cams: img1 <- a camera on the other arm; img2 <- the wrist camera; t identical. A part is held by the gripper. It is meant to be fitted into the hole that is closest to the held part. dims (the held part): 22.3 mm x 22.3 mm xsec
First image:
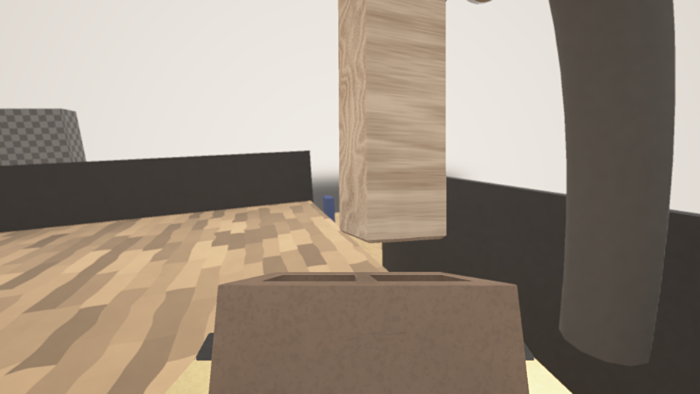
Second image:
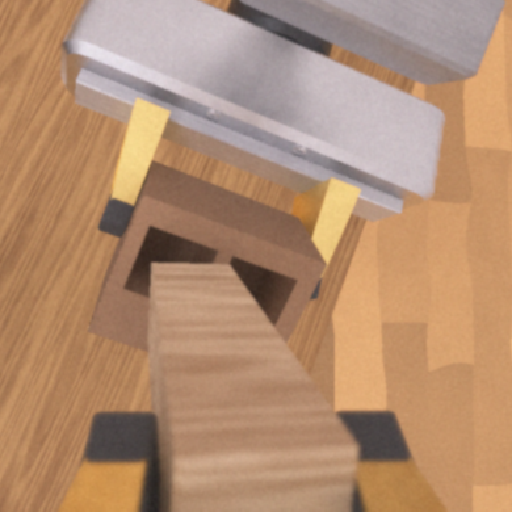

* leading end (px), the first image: (388, 235)
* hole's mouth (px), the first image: (414, 277)
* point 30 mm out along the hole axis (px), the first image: (409, 171)
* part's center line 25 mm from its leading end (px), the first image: (387, 147)
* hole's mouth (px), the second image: (170, 269)
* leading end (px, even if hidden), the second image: (188, 301)
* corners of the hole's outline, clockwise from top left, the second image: (149, 225), (218, 250), (190, 312), (122, 288)
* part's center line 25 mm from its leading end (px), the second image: (198, 334)
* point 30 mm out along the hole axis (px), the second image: (167, 324)
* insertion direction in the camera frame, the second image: [-0.06, -0.24, 0.97]
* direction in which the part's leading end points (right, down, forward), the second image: [-0.15, -0.04, 0.99]
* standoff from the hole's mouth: 12 mm
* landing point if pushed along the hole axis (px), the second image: (188, 281)
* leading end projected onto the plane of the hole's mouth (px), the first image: (389, 277)
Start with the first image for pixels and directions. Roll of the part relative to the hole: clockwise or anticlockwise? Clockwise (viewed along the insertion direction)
anticlockwise
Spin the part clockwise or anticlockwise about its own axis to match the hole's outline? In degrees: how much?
19° clockwise
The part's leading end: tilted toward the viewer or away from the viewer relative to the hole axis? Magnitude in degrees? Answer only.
12° away
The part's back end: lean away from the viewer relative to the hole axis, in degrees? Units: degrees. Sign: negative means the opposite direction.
-12
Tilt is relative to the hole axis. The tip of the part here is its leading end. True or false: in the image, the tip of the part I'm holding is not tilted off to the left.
False
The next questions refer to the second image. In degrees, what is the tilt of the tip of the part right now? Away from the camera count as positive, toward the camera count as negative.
+12°
